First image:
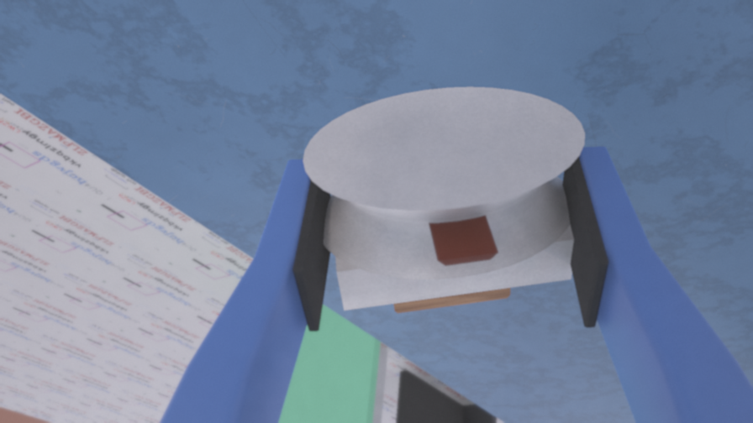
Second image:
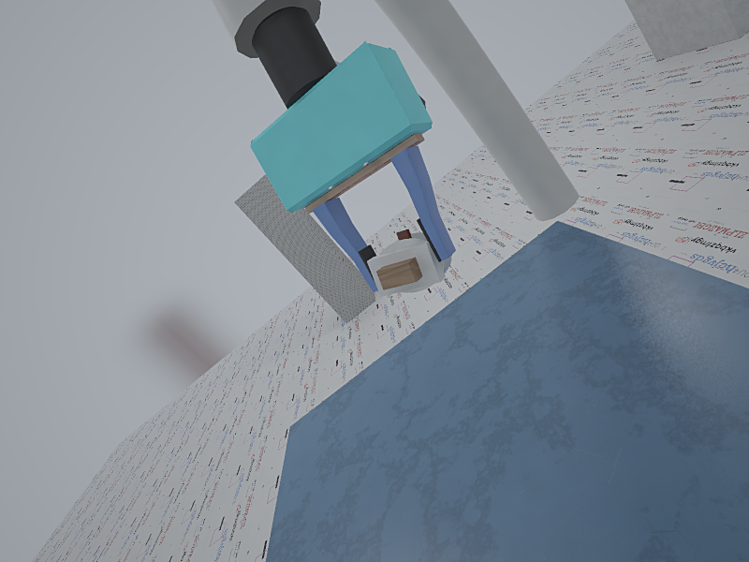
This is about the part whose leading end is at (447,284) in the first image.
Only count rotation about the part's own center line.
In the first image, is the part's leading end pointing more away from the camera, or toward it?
away
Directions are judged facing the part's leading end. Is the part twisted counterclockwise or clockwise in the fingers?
clockwise
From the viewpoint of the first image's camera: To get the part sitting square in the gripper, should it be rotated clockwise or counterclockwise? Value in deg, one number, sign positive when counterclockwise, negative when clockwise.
-8.9
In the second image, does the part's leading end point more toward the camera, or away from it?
toward
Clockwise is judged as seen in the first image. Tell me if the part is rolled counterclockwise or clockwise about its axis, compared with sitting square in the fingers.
counterclockwise
